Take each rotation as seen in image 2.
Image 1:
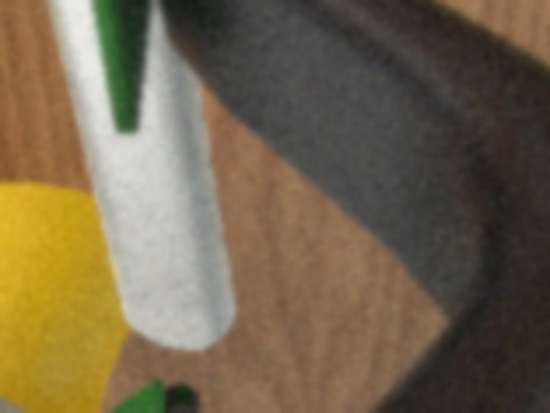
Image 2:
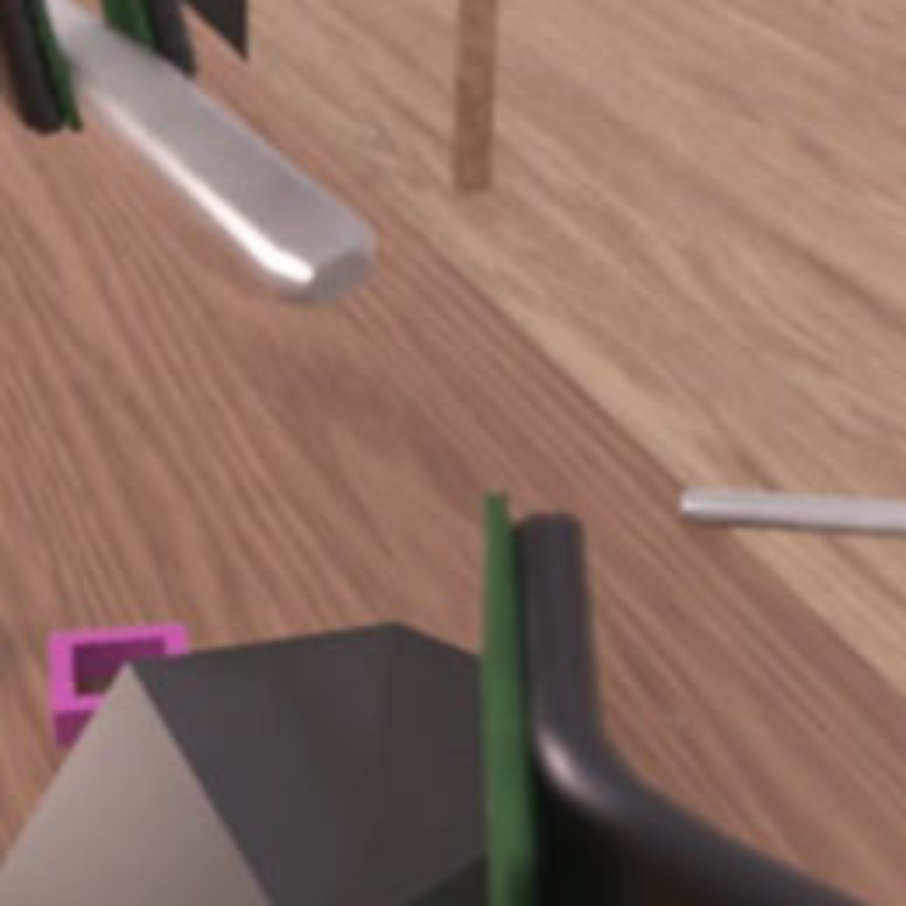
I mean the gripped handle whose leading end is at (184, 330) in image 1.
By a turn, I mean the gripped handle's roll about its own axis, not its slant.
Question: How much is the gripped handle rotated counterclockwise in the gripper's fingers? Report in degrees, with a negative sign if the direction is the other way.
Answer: 9
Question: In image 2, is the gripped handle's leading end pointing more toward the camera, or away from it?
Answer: Toward
